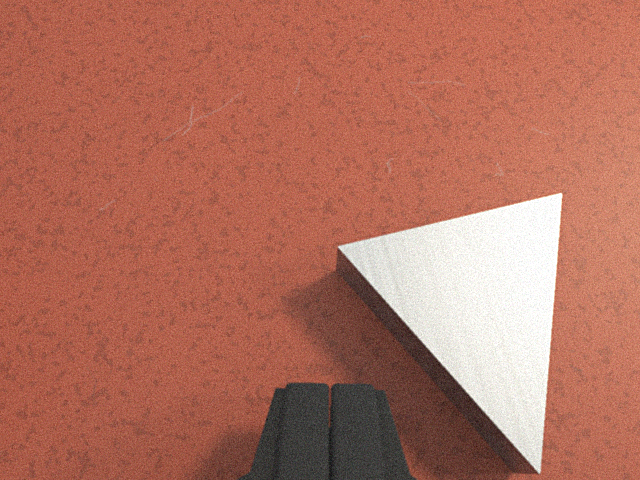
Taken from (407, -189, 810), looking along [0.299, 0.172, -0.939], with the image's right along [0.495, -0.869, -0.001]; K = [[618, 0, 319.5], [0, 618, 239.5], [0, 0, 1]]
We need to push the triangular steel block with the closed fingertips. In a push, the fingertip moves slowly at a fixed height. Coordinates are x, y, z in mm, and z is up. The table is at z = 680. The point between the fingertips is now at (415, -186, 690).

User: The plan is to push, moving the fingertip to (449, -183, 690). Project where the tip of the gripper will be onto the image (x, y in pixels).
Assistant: (395, 264)

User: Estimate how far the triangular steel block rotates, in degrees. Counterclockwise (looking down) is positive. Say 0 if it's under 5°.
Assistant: -30
